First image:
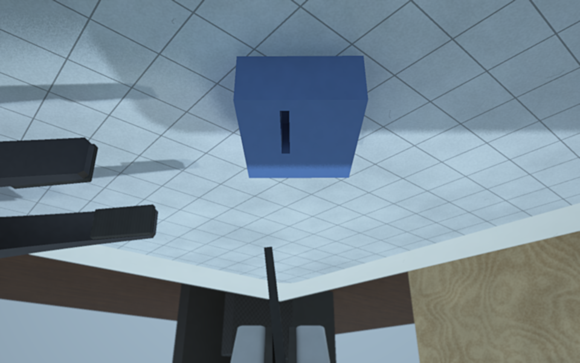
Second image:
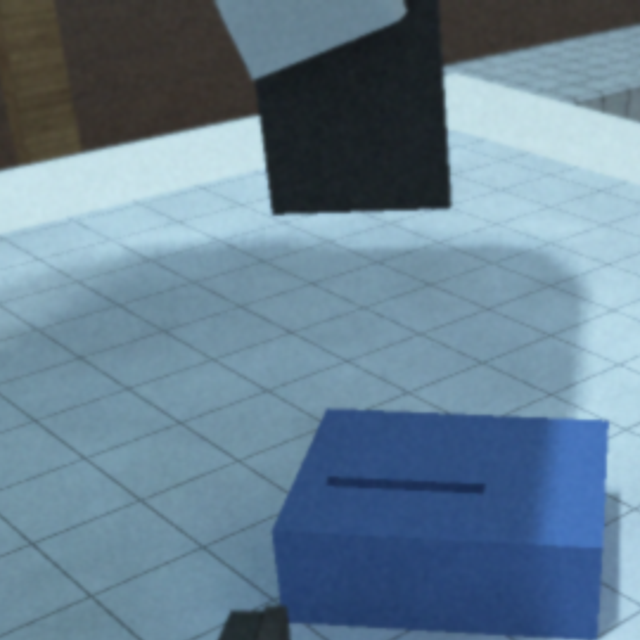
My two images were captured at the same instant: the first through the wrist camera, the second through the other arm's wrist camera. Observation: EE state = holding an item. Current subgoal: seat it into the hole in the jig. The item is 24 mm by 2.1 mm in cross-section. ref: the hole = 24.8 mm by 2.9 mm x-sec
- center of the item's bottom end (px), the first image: (270, 263)
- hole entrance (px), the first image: (285, 133)
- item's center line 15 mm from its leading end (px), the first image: (276, 319)
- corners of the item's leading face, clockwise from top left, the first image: (263, 247), (272, 246), (276, 277), (269, 278)
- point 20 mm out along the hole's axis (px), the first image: (284, 188)
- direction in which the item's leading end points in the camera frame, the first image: [-0.13, -0.85, 0.51]
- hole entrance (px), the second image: (404, 485)
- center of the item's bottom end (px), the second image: (361, 211)
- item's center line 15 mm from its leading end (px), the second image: (350, 90)
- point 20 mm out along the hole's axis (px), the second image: (399, 366)
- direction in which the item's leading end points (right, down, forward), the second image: [0.06, 0.89, 0.45]
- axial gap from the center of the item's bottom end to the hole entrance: 44 mm
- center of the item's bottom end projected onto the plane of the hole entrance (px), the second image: (379, 496)
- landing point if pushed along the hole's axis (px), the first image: (273, 127)
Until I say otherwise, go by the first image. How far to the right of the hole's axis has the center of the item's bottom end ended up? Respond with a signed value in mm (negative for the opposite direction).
-4
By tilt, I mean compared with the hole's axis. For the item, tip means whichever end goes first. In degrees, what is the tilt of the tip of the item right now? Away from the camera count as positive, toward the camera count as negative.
+4°
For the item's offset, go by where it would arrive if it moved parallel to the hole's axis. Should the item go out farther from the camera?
Yes
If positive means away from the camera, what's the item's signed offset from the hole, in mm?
-3 mm
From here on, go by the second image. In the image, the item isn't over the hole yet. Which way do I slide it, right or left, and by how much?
Right, 4 mm
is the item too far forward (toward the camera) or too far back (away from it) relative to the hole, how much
too far forward, 3 mm
